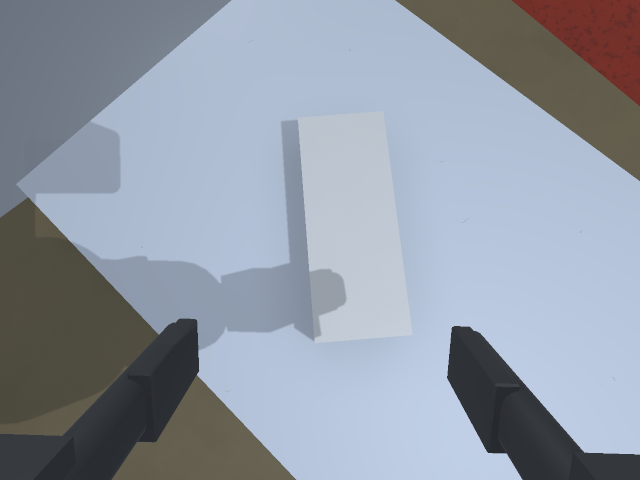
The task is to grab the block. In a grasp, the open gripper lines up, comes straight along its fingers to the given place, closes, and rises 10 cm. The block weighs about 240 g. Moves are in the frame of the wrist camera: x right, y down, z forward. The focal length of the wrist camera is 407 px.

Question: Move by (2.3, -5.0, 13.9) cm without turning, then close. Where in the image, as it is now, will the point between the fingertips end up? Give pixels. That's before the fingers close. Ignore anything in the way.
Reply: (355, 220)

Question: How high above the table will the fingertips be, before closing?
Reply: 0.8 cm

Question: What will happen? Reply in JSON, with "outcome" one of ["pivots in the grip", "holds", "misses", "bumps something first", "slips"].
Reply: {"outcome": "holds"}

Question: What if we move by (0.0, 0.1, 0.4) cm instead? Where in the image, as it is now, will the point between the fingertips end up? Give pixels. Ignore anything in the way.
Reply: (323, 348)

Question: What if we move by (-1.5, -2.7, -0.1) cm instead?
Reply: (278, 268)

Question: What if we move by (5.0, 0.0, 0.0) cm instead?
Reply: (473, 349)

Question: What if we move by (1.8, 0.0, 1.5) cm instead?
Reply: (371, 338)
